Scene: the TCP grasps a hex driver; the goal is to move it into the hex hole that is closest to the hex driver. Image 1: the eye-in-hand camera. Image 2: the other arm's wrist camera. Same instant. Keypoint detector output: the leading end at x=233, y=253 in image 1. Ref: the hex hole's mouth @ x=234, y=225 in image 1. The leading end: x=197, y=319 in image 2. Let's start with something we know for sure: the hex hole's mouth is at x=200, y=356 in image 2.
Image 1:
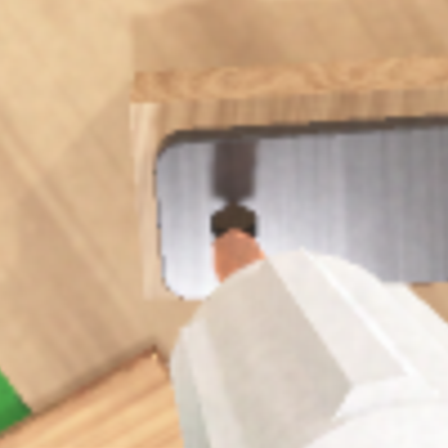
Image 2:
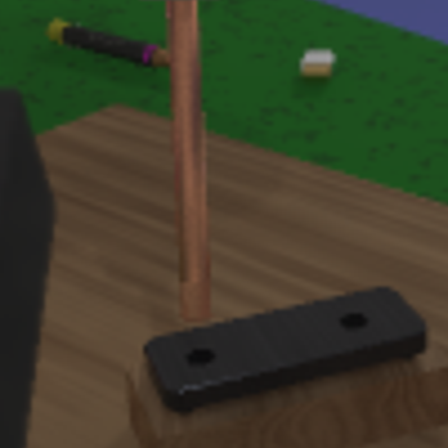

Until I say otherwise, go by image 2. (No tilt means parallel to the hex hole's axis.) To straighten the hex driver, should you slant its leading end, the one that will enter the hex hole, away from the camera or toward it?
away

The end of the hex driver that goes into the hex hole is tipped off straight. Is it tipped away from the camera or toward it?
toward

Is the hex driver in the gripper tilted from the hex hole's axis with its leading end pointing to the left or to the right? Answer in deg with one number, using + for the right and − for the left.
-1

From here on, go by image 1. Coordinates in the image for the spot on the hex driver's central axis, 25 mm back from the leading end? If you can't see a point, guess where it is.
x=248, y=280

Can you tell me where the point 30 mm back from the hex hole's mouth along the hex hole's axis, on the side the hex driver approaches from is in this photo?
x=235, y=308

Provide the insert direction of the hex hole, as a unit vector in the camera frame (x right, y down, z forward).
[-0.08, -0.31, 0.95]

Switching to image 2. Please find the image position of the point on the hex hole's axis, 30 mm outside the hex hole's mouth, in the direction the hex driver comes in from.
x=192, y=249

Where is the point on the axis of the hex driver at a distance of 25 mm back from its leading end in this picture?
x=192, y=219

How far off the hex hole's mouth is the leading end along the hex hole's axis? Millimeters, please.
10.7 mm

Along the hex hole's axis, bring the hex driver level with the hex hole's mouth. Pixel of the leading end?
x=199, y=357

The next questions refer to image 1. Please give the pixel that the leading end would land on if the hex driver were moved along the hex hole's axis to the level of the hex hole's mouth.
x=233, y=225
